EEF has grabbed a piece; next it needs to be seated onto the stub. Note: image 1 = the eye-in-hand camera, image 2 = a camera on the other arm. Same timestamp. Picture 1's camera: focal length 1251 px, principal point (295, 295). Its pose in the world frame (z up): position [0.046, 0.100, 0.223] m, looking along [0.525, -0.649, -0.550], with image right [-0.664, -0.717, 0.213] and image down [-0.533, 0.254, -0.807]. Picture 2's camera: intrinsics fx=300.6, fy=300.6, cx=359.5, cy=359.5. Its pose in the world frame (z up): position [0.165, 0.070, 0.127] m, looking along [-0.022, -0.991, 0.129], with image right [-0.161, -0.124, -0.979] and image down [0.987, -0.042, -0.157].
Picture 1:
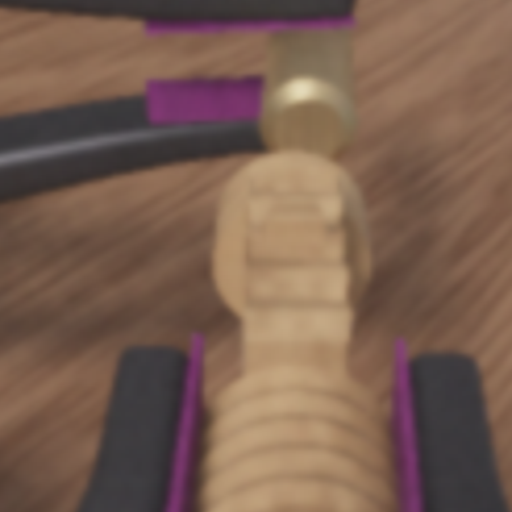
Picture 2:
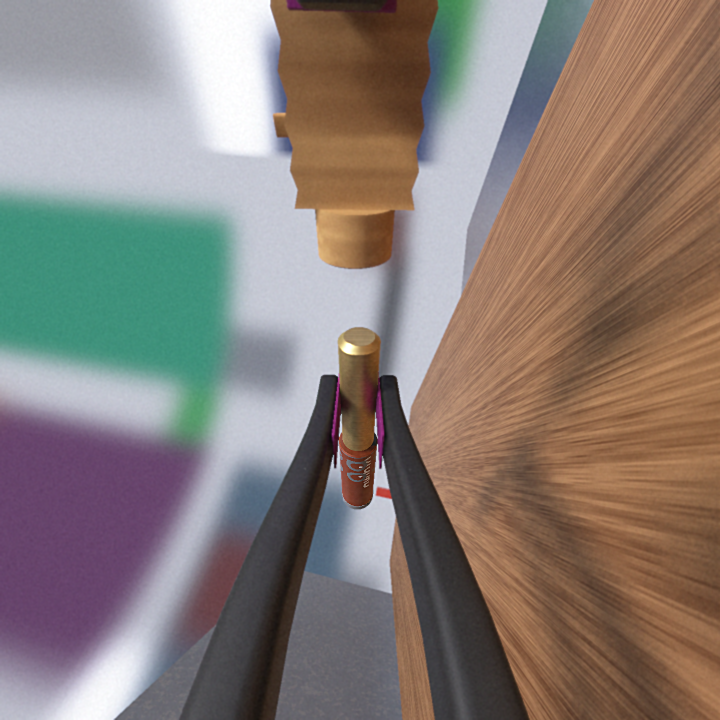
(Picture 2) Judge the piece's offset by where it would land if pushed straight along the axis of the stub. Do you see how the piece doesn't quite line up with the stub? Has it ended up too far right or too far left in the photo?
It's ended up too far left.

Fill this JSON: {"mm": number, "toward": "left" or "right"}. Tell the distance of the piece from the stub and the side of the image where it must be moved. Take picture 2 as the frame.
{"mm": 1, "toward": "right"}
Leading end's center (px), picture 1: (291, 217)
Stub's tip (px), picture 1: (308, 131)
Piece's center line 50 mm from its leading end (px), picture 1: (295, 476)
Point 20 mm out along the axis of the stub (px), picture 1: (307, 195)
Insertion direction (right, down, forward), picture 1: [0.02, -0.54, 0.84]
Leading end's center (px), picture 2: (355, 254)
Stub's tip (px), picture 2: (359, 336)
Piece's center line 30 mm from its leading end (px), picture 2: (354, 104)
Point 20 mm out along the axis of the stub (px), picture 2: (359, 280)
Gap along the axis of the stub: 29 mm
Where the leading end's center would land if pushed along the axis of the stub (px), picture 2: (355, 339)
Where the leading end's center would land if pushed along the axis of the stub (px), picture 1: (295, 122)

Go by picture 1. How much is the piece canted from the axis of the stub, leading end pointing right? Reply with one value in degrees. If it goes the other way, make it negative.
-1
